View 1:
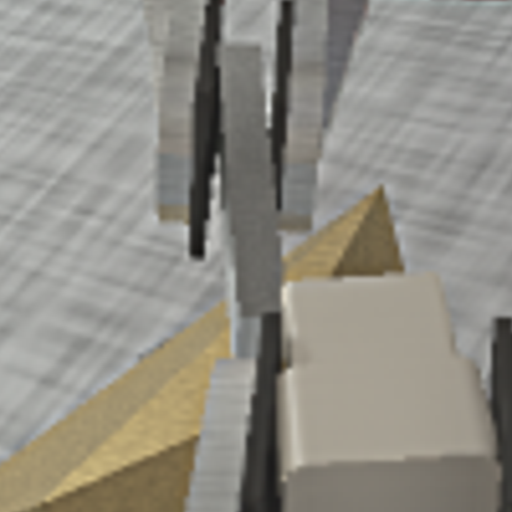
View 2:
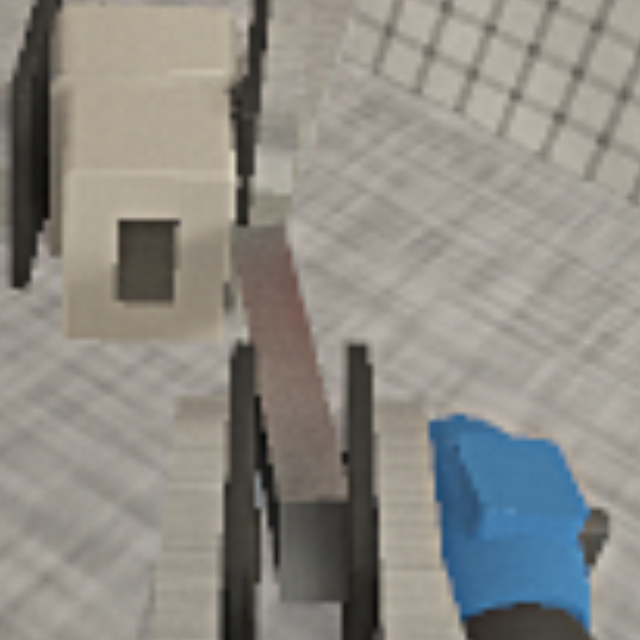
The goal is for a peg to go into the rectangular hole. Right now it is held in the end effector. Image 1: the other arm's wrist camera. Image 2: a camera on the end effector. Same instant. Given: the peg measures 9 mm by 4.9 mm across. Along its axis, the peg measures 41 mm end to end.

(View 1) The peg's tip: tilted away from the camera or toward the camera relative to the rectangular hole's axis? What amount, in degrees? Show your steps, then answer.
Tip at (260, 345)
30 mm back along its center line: (242, 138)
If it were straight, that would be at (248, 173)
The difference has a component of 37.9 px toward the camera
At about 7.41 px/mm, that's 37.9 / 7.41 = 5.1 mm
Its rear end leans asin(5.1 / 30) = 10° that way, so its tip points away from the camera
Answer: 10° away
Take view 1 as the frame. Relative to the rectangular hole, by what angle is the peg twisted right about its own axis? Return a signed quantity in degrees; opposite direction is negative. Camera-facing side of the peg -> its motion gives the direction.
6
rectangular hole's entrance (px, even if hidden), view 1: (361, 350)
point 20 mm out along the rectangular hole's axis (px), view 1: (343, 229)
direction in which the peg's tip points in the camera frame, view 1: [0.09, 0.78, -0.62]
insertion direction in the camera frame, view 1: [0.07, 0.66, -0.74]
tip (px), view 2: (258, 270)
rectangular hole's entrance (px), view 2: (146, 262)
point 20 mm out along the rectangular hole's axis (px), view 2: (151, 414)
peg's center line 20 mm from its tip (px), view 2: (282, 390)
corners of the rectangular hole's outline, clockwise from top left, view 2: (118, 218), (179, 220), (173, 303), (114, 302)
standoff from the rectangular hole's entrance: 1.3 mm
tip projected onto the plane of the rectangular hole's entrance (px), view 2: (257, 262)
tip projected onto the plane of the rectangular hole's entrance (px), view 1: (260, 354)
